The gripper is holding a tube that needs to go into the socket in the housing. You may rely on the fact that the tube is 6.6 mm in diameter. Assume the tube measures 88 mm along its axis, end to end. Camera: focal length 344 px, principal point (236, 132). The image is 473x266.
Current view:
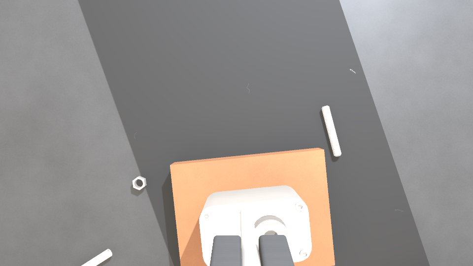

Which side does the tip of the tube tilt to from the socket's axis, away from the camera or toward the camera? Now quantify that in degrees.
0°

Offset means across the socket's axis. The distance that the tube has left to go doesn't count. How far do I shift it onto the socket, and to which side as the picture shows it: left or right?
11.2 mm to the right

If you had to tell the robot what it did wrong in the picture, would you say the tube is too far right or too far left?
I'd say it's too far left.

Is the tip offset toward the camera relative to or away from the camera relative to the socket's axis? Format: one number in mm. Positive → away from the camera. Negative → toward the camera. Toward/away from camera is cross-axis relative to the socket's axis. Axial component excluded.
-23.5

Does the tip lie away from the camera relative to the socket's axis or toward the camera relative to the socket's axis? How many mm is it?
toward, 23.5 mm

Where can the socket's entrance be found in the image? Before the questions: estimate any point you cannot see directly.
(271, 238)

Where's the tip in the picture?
(246, 212)

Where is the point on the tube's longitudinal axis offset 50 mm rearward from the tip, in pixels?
(249, 244)

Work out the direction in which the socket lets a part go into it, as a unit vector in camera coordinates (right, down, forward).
[0.01, -0.03, 1.00]

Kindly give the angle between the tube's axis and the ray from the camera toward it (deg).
15°

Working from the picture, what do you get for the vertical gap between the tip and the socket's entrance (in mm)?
20.6 mm

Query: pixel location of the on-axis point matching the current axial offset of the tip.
(274, 250)

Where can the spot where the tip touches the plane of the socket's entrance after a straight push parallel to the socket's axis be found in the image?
(245, 203)
